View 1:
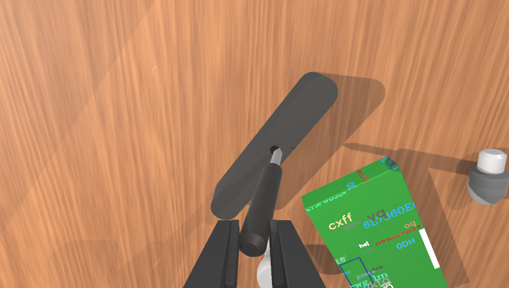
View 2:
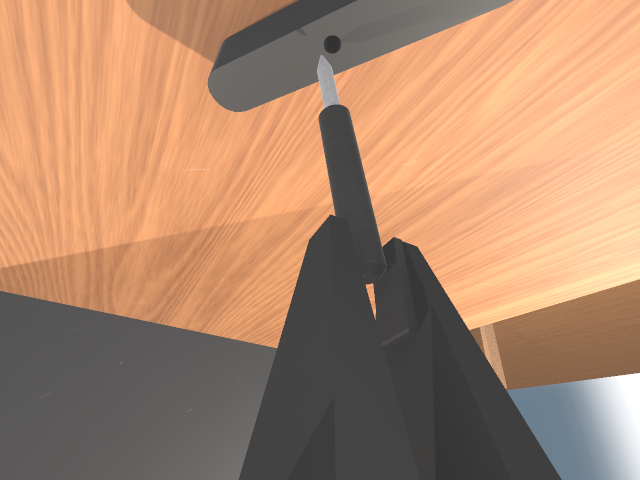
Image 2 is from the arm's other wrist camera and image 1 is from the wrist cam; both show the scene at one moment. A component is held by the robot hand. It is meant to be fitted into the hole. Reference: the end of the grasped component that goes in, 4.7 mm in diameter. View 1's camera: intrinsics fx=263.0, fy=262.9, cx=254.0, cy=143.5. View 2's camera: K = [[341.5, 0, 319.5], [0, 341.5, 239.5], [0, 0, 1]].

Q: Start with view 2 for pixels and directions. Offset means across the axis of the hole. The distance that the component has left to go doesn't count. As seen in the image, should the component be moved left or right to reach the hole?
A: Right
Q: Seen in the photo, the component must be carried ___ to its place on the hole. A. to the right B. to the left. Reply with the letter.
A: A
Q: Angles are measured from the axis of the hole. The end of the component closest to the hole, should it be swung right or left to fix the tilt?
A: It should be swung right.
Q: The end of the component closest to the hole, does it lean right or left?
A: It leans left.
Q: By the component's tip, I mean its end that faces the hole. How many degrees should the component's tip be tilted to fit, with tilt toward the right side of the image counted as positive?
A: 10.6°
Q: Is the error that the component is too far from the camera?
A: Yes
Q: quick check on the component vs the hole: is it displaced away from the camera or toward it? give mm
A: away from the camera, 2 mm
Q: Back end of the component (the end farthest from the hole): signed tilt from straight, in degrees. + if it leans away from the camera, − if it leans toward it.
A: 4.1°
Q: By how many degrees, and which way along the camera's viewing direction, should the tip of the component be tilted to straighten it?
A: 4.1° away from the camera
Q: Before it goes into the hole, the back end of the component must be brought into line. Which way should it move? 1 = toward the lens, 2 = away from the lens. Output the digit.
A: 1
